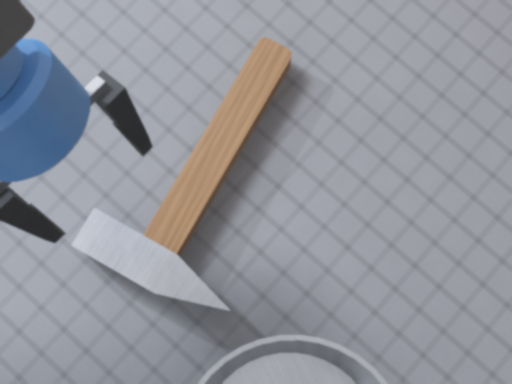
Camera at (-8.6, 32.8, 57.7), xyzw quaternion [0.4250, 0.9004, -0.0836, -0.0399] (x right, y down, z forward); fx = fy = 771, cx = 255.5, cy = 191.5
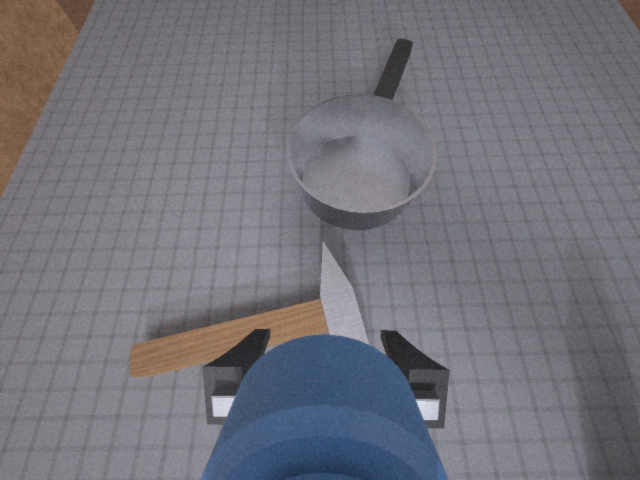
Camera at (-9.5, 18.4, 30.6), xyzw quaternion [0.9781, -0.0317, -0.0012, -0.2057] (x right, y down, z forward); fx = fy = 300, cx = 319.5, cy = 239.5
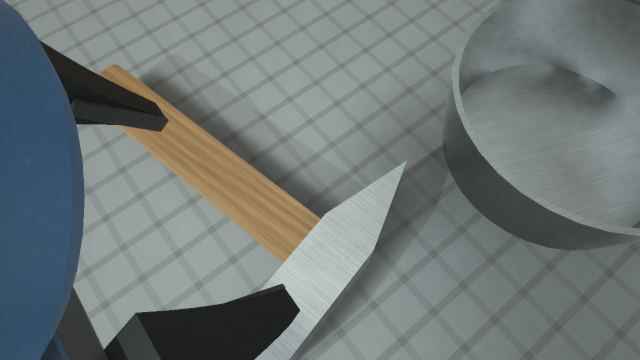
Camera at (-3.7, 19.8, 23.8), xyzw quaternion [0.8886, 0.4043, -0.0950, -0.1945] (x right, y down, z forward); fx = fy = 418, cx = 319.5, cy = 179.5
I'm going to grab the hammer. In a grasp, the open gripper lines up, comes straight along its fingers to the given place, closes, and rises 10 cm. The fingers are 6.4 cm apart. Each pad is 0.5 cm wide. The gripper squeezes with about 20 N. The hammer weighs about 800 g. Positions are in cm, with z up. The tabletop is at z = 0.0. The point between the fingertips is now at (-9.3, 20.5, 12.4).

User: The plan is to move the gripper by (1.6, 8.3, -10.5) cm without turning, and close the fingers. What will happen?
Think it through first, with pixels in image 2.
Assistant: Open fingertips: (303, 258) and (367, 259)
Their height above the table: 2.0 cm
Way in: clear.
The fingers overlap it by 1.6 cm from their tips.
Width at the pads: 1.6 cm
Once gripped, the pads press on it about 20° from head-on.
Weight: about 800 g
Center of mass: (331, 317)
That's more twist than the pads can resist.
Answer: It swings in the fingers, since they grip too far from its center of mass.

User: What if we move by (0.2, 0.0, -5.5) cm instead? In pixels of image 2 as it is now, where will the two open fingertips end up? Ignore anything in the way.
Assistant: (285, 340) and (370, 341)

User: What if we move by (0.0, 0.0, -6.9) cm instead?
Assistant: (284, 342) and (365, 343)
